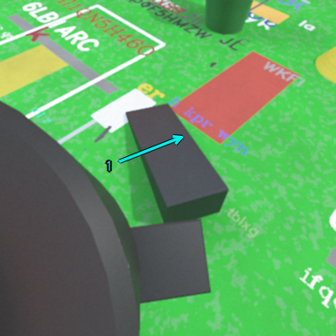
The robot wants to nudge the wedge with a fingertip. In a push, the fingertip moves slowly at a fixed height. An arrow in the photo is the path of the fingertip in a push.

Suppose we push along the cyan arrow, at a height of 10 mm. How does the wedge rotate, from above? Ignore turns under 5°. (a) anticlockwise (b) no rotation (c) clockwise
c
